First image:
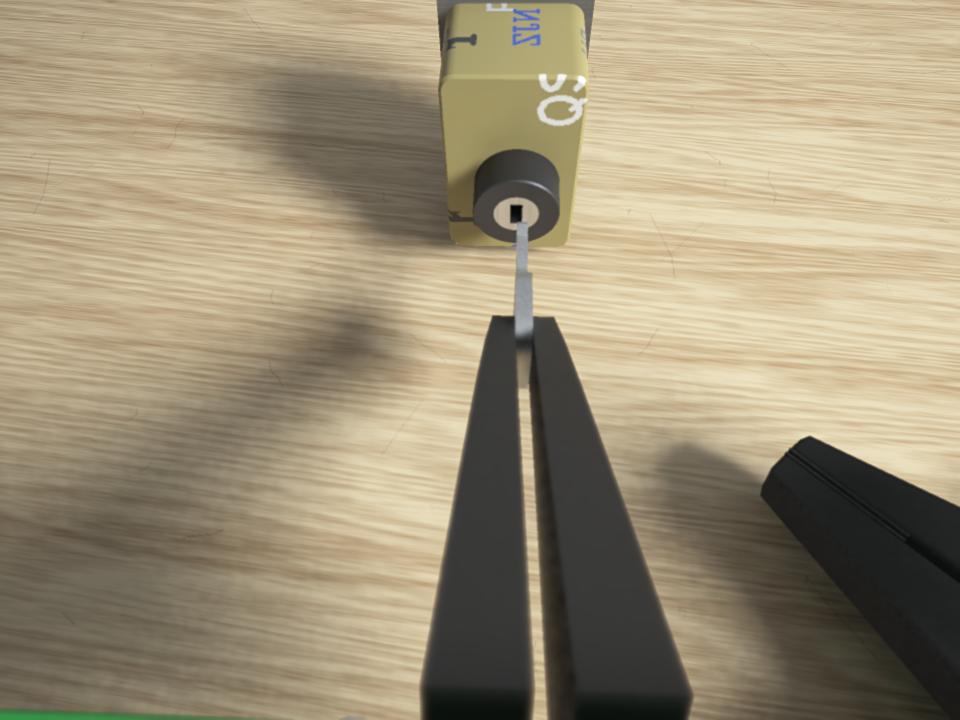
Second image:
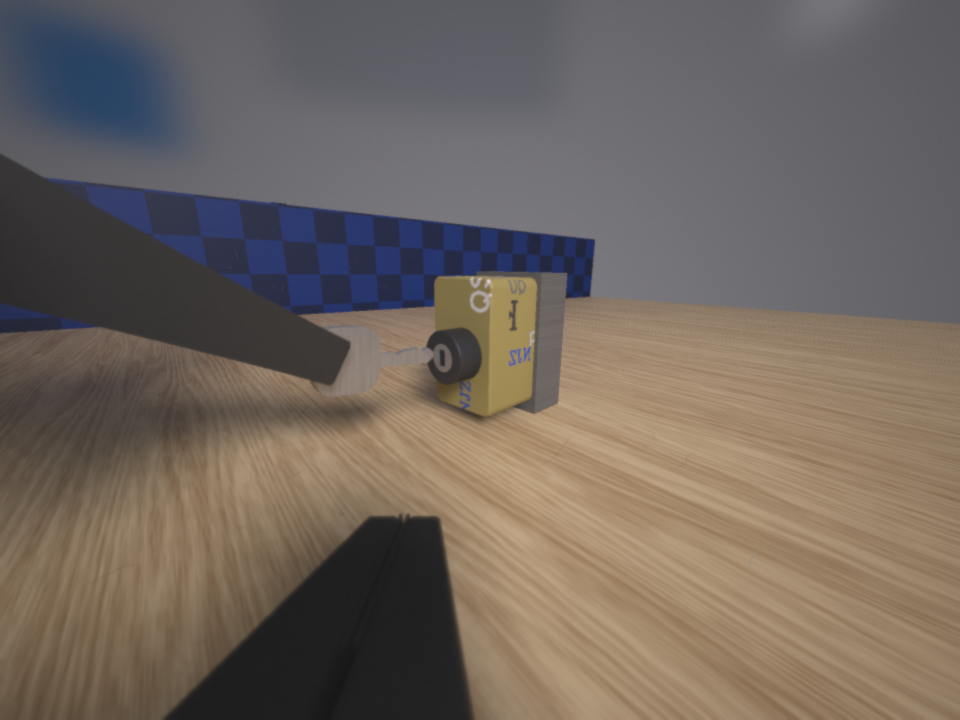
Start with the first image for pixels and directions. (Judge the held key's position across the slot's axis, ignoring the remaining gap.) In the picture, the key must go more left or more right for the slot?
More left
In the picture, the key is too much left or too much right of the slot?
Too much right
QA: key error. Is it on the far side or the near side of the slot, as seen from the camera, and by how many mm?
Near side, 3.4 mm
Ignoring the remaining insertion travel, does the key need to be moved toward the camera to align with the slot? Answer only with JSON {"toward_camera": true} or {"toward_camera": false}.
{"toward_camera": false}
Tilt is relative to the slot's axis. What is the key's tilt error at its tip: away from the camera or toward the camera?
The tip is off by 5° away from the camera.
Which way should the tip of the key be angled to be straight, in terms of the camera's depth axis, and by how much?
Toward the camera, 5°
